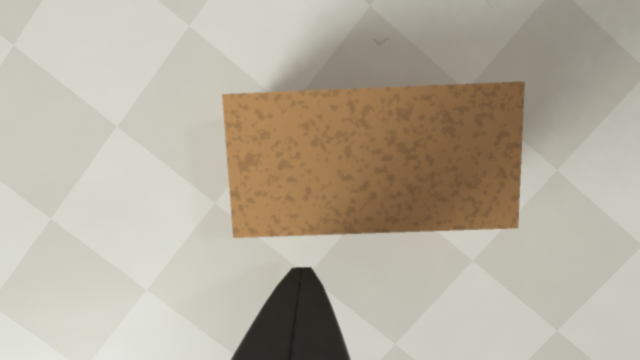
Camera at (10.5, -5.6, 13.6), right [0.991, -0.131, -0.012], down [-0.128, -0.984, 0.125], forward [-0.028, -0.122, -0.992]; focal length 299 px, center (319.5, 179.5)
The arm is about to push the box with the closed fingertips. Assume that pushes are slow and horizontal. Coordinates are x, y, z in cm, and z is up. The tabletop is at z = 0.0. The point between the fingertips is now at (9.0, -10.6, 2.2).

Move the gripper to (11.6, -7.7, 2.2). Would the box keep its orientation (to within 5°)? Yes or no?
Yes
